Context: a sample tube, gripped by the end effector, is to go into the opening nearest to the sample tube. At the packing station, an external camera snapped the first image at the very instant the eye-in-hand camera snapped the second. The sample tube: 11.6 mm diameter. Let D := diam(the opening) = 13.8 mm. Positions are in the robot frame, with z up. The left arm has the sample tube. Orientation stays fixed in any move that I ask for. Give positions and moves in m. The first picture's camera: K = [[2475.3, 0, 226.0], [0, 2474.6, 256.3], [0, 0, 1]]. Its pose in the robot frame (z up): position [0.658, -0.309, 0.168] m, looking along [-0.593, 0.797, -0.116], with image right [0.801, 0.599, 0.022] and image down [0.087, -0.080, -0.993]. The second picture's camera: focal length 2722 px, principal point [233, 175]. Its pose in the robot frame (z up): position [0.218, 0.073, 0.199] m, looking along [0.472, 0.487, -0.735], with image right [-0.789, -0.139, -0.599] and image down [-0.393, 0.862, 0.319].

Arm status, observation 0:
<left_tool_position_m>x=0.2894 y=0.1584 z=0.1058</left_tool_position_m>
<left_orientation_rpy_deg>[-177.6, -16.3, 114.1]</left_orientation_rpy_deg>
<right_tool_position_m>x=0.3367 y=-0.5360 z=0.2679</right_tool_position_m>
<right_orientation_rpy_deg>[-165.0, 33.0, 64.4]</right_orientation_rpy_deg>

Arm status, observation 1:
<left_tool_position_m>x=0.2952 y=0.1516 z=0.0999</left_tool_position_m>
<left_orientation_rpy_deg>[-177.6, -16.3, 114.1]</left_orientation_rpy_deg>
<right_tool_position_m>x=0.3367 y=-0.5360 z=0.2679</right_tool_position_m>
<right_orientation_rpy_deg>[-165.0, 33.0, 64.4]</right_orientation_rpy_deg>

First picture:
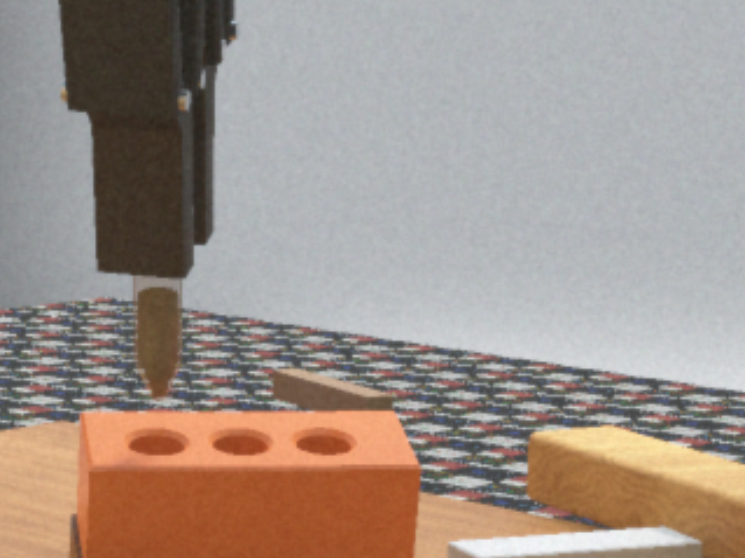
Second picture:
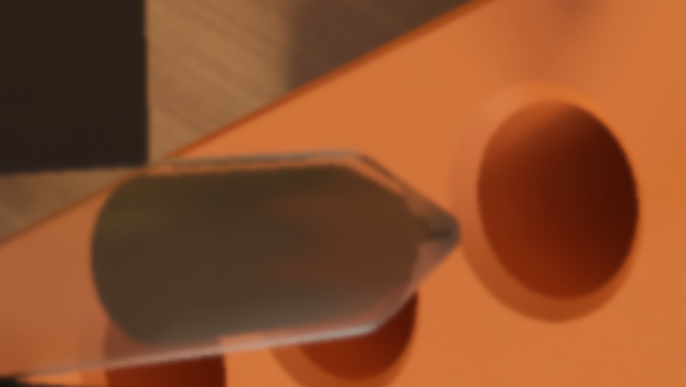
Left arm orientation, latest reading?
[-177.6, -16.3, 114.1]
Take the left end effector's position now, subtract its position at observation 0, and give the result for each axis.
x=0.0058 y=-0.0068 z=-0.0059
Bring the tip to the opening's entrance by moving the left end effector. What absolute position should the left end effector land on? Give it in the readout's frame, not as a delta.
x=0.2938 y=0.1528 z=0.0890
